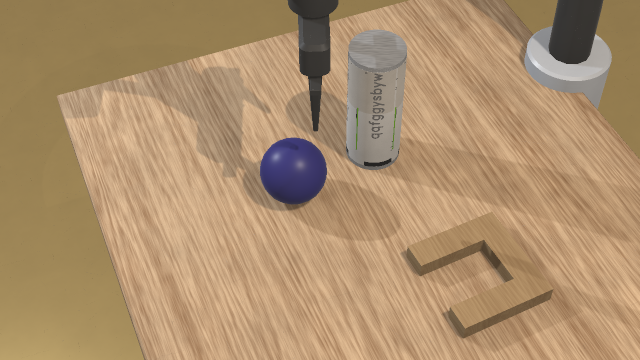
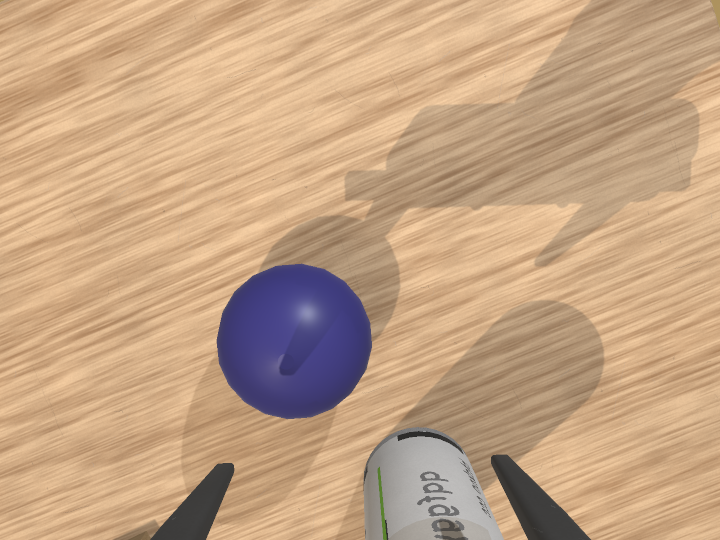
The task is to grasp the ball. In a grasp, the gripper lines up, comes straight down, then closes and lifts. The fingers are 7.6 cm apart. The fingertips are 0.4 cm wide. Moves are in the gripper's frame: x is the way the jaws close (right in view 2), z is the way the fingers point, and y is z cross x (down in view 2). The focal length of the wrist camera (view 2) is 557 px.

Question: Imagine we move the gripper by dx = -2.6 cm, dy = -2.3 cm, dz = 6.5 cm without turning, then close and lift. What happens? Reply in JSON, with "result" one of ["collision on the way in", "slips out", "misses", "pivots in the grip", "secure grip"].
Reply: {"result": "secure grip"}

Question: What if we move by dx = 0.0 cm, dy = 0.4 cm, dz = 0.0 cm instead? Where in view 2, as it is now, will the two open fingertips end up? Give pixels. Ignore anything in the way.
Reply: (235, 481) and (490, 473)

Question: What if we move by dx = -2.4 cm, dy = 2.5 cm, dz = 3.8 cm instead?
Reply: (194, 484) and (399, 478)
